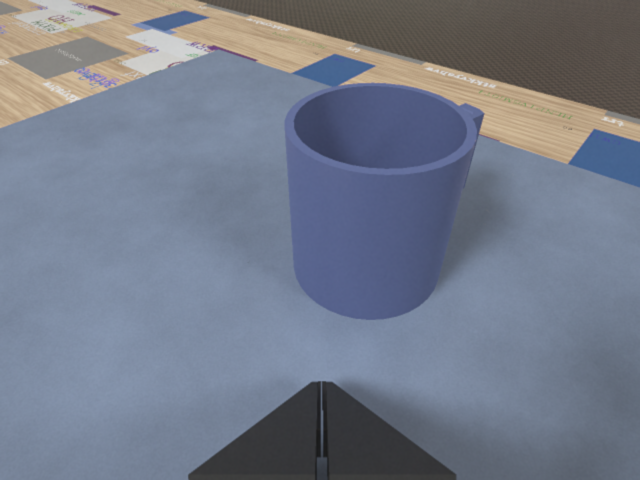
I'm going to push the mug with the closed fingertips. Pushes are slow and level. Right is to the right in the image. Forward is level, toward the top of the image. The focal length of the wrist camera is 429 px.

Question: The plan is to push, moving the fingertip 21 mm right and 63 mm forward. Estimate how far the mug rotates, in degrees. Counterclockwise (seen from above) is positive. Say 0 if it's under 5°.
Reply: 0

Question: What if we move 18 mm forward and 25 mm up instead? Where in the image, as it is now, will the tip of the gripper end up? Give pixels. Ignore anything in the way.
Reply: (321, 307)
